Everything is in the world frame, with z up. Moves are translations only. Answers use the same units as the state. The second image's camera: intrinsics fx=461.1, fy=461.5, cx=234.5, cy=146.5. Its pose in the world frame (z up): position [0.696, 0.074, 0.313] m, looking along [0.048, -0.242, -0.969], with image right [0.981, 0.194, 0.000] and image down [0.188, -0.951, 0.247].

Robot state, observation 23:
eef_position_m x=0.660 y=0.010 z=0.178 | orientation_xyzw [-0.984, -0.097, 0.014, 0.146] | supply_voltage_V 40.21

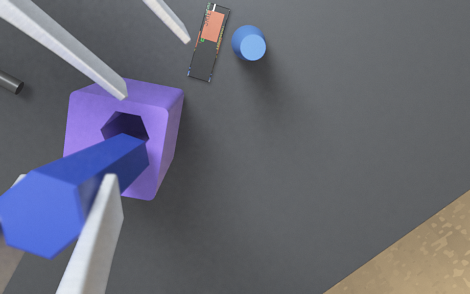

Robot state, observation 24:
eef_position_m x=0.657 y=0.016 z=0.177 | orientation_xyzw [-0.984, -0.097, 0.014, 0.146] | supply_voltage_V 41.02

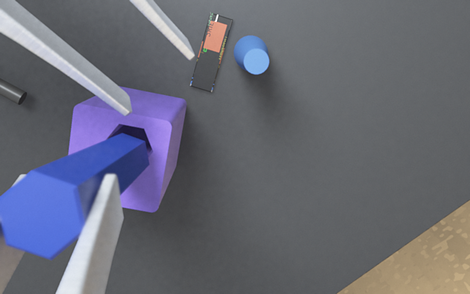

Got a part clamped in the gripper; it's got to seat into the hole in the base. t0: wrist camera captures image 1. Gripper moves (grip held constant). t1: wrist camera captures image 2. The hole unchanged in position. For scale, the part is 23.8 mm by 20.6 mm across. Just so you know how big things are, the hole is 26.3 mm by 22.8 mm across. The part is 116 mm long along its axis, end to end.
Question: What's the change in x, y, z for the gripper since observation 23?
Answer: x=-0.003 y=0.006 z=-0.001
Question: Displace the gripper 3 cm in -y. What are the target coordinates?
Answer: x=0.657 y=-0.014 z=0.177
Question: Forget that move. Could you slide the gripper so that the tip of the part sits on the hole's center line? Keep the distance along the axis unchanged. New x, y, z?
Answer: x=0.655 y=0.017 z=0.177
